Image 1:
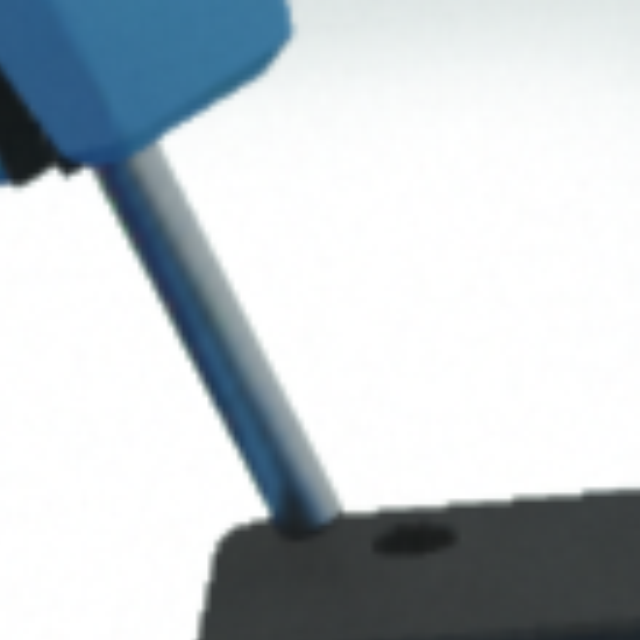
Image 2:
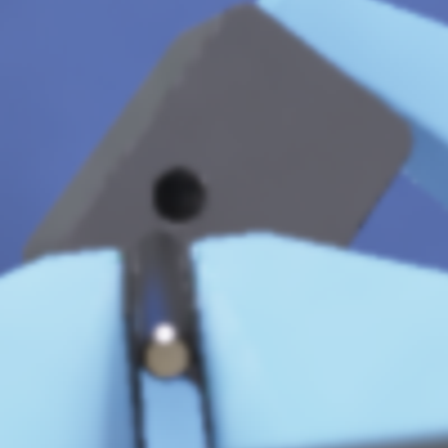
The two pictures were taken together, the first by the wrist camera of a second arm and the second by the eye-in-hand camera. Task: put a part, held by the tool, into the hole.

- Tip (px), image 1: (315, 527)
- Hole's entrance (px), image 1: (413, 538)
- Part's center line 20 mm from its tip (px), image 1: (157, 220)
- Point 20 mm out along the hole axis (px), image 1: (382, 204)
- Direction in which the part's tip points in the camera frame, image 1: [0.40, 0.86, 0.31]
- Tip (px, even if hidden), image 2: (158, 252)
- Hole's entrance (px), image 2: (179, 196)
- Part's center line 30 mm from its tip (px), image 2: (166, 355)
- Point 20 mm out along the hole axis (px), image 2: (236, 184)
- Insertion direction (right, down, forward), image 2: [-0.28, 0.14, 0.95]
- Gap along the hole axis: 0.0016 m
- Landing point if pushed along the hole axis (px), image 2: (154, 252)
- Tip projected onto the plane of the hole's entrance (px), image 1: (318, 553)

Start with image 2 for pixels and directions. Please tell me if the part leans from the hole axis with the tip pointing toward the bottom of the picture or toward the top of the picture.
Up

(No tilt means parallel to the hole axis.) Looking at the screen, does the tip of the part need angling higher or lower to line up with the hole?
Lower

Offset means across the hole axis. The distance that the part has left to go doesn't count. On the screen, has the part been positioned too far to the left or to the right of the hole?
It has been positioned too far to the left.

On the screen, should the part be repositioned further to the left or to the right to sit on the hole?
It should be repositioned further to the right.

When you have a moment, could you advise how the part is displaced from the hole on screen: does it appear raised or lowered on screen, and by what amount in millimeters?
Lowered, 5.1 mm

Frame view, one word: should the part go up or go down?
up
